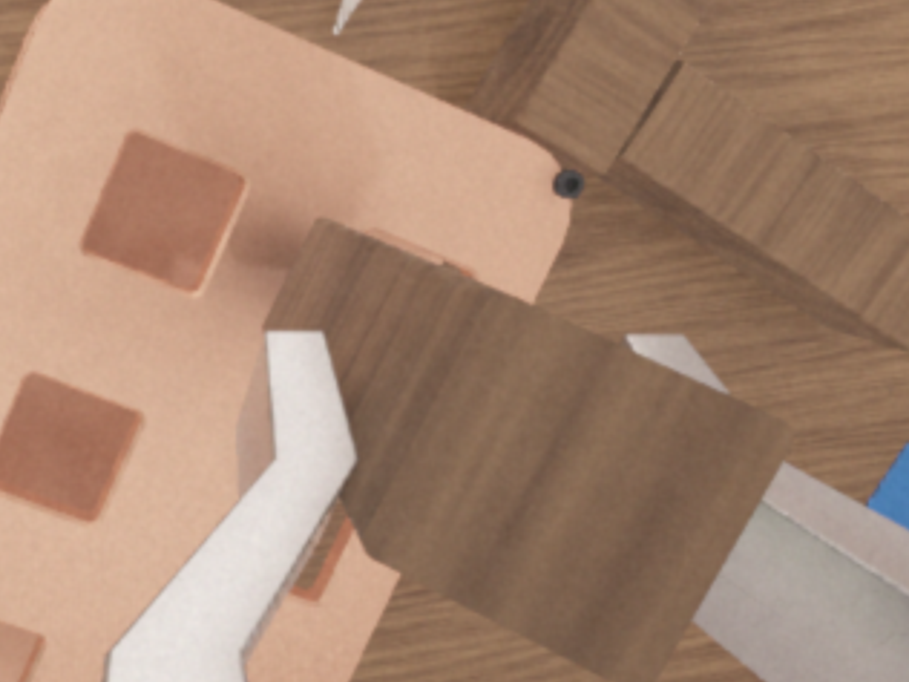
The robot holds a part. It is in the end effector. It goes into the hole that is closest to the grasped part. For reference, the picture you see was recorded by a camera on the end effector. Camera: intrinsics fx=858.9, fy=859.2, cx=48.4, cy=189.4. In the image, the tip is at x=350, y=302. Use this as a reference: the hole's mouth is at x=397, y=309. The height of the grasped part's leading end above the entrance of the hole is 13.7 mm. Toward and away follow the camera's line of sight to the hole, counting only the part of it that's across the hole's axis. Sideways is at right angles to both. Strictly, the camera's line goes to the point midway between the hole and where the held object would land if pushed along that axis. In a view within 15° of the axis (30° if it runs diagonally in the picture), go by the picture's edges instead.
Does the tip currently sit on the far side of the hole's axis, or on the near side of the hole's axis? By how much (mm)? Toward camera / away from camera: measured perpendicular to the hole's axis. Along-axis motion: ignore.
17.7 mm to the near side

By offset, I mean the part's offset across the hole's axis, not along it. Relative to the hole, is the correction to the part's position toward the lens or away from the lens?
Away from the lens

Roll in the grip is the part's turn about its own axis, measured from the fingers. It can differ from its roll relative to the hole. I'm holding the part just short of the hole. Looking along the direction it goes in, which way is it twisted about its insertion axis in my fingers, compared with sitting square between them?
Clockwise

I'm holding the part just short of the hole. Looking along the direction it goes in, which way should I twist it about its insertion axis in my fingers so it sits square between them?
Counterclockwise

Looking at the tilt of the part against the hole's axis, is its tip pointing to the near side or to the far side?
Far side

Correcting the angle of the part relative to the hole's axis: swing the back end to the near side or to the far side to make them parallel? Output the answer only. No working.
Far side

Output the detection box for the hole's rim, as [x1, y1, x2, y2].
[316, 229, 478, 386]

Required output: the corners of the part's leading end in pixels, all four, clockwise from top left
x=317, y=213, x=444, y=272, x=382, y=391, x=259, y=331

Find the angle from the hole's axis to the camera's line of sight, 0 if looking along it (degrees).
30

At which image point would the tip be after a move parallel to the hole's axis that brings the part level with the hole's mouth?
x=324, y=285

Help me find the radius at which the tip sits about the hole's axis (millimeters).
18.2
